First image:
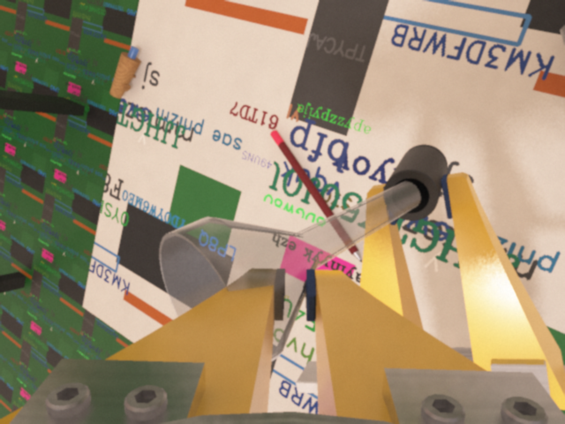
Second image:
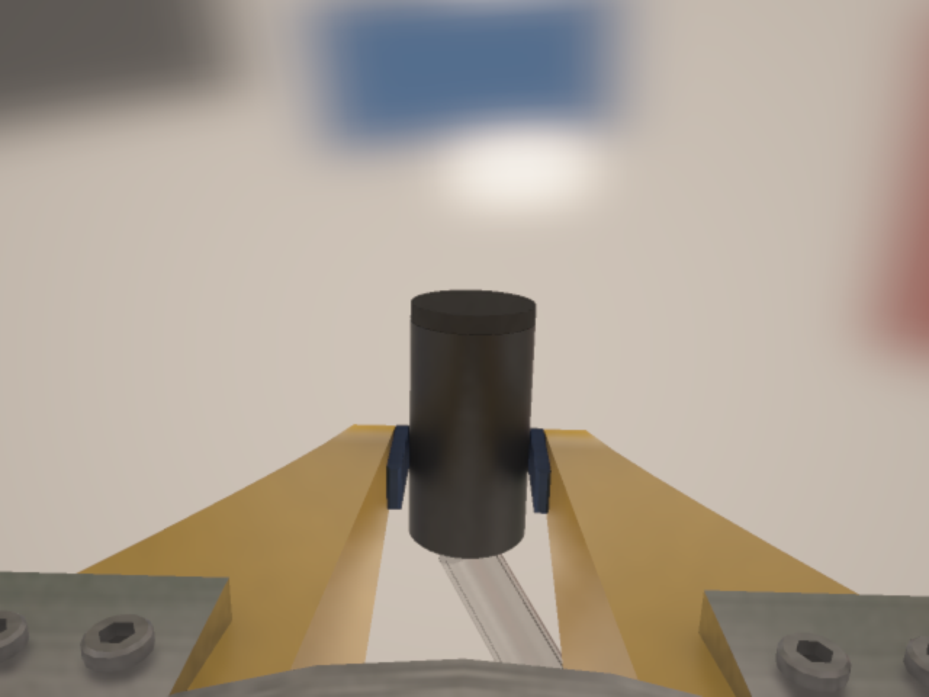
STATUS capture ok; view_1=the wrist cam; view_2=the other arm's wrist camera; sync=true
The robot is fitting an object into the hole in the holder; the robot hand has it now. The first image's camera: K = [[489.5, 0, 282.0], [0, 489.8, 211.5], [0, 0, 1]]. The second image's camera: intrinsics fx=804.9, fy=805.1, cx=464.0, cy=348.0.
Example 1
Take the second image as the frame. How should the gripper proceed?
Swing the object's back end 28.9° left, pivoting on its leading end. Move the object 1.6 mm towards the camera. Then slide it straight in.
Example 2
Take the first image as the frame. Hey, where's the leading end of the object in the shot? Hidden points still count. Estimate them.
(408, 194)
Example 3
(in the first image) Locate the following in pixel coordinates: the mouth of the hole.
(410, 195)
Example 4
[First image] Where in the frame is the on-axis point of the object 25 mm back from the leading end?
(357, 222)
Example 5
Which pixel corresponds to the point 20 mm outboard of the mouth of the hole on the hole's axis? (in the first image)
(400, 217)
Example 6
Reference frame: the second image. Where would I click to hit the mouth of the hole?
(466, 530)
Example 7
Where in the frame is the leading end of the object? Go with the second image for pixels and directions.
(463, 545)
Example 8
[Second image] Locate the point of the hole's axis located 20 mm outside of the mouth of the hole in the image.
(463, 640)
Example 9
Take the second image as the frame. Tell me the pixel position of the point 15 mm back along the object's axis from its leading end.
(505, 618)
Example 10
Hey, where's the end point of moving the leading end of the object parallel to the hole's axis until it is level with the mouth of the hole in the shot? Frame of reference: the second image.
(464, 525)
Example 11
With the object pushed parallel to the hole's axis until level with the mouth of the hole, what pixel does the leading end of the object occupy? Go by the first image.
(410, 191)
